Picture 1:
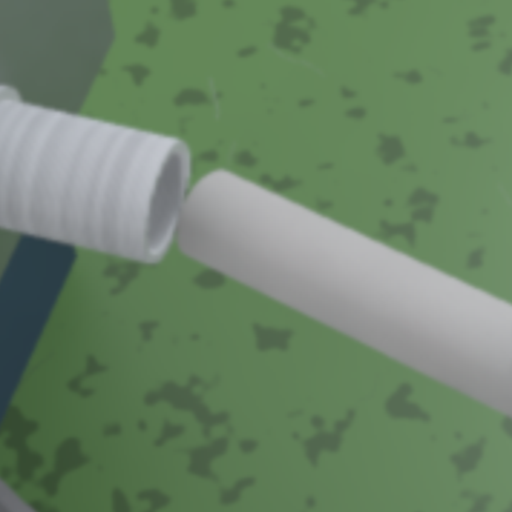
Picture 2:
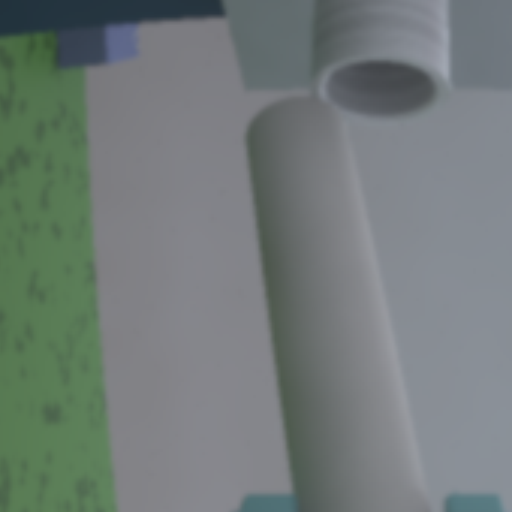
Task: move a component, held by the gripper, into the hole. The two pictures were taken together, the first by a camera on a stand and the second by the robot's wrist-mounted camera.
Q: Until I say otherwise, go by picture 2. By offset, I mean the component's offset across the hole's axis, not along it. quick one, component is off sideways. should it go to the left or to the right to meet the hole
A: to the right
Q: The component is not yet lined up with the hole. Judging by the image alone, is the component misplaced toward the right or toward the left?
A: Toward the left
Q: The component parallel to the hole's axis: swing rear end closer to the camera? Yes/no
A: No
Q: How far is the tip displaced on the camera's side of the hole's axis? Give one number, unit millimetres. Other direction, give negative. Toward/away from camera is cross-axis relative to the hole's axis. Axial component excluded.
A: -7.7
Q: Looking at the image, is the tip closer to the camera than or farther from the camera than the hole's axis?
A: Farther
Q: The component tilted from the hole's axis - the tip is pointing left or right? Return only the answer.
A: Left
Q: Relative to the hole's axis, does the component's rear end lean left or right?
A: Right
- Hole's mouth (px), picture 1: (167, 202)
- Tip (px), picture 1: (207, 213)
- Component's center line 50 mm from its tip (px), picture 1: (469, 340)
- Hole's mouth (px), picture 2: (379, 92)
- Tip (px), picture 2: (296, 135)
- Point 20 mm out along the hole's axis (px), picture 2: (378, 222)
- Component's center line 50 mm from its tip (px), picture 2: (347, 428)
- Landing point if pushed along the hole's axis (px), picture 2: (297, 118)
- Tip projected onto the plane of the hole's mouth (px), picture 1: (190, 209)
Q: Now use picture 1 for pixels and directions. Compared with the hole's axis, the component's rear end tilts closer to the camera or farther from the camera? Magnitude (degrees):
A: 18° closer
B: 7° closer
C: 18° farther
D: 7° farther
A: A
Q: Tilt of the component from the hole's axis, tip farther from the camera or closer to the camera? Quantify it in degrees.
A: Farther, 18°
